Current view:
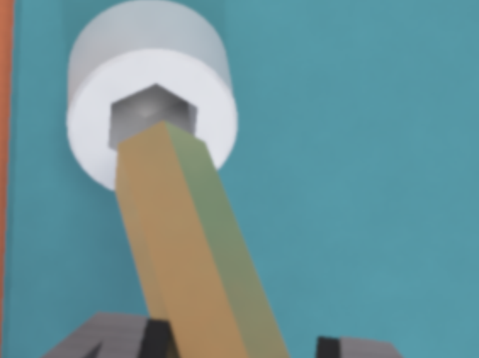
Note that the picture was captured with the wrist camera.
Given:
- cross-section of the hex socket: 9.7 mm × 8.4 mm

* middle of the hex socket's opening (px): (152, 127)
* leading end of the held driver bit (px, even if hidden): (158, 161)
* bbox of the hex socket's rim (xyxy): [108, 85, 197, 168]
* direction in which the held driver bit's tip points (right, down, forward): [-0.20, -0.46, 0.87]
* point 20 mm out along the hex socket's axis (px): (161, 239)
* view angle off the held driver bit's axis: 32.5°
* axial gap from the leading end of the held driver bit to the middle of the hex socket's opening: 11.6 mm
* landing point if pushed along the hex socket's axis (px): (153, 101)
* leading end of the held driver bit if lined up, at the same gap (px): (157, 189)
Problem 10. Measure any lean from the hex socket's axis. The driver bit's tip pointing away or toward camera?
toward
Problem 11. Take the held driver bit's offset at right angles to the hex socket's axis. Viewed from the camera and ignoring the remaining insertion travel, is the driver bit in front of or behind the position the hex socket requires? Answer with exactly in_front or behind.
in_front
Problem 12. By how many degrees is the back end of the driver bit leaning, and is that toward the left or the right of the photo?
7.3°, toward the right.
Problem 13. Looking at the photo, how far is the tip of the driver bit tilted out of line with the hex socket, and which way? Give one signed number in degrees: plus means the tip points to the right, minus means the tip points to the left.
-7.3°
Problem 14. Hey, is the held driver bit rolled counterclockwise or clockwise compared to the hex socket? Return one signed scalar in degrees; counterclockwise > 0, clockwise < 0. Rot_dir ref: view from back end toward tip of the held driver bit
0.0
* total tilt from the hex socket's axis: 7.5°
